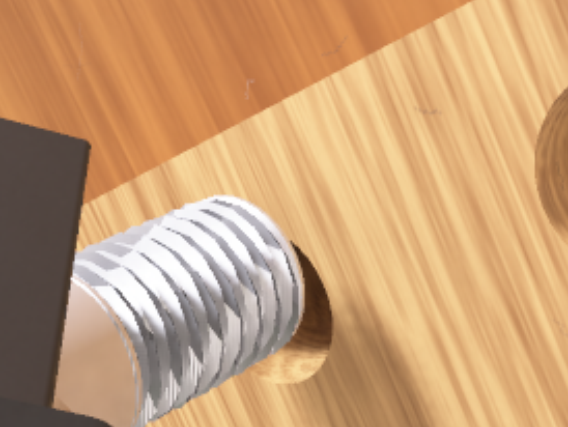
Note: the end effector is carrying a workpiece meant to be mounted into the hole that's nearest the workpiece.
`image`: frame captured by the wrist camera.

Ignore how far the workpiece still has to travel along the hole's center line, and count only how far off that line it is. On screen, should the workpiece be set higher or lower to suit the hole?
lower

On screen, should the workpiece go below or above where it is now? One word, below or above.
below

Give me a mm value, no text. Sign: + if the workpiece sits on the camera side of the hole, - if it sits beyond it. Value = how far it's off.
8.0

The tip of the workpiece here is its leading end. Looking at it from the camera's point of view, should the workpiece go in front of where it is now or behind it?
behind

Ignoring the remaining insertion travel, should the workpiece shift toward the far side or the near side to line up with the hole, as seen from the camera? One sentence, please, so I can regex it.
It should shift toward the far side.
